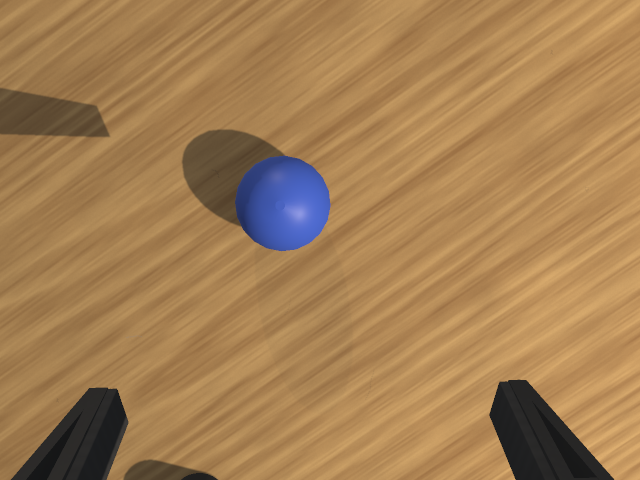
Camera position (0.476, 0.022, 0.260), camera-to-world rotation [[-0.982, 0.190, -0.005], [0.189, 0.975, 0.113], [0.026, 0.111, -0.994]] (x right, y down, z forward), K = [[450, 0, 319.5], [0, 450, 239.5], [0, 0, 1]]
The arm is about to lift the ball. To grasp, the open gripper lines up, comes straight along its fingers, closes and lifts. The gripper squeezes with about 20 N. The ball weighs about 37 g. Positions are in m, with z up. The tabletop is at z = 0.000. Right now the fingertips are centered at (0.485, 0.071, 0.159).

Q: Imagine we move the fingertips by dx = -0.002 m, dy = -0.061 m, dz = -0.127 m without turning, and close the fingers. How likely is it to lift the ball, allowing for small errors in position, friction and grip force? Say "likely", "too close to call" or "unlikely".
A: too close to call
